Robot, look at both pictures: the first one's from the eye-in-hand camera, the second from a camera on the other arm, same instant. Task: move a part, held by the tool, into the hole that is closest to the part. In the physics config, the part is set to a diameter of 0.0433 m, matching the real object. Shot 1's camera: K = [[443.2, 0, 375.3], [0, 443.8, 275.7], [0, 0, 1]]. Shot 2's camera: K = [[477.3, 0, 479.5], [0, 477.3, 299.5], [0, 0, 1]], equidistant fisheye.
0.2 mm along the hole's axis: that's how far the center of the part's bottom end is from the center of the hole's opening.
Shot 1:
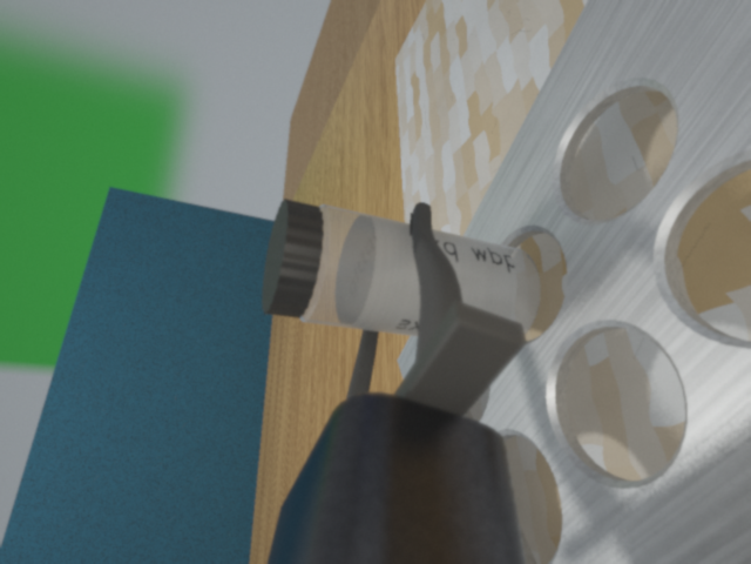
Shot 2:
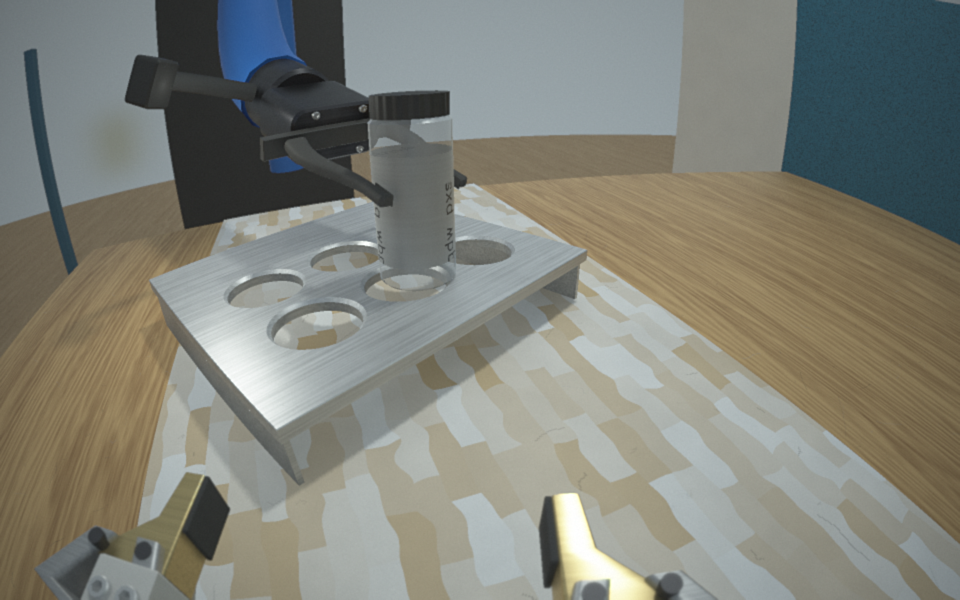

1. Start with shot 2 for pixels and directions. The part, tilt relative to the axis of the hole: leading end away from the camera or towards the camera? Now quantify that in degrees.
0 deg

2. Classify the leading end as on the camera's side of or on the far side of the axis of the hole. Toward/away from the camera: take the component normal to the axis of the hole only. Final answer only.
Far side

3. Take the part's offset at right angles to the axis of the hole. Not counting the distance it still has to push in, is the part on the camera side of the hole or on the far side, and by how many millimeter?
On the far side, 4.2 mm.

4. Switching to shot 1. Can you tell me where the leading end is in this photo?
[508, 297]

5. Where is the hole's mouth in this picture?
[520, 284]

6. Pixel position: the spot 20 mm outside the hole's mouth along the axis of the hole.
[481, 277]

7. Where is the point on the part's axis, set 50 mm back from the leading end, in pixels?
[405, 279]

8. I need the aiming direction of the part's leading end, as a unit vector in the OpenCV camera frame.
[0.92, 0.16, 0.36]

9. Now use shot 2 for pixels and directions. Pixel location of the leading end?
[418, 275]

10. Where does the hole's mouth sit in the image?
[405, 280]

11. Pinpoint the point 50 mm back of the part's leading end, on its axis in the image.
[413, 190]

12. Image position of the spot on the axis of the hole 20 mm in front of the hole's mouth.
[402, 247]

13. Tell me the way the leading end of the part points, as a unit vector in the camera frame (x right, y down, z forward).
[0.01, 0.88, 0.47]

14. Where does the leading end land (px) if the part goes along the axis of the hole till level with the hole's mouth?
[418, 276]

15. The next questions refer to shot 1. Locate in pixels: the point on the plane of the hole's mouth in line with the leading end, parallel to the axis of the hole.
[508, 297]

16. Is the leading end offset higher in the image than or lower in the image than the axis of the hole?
Lower

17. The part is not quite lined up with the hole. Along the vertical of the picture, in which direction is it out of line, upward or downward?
Downward
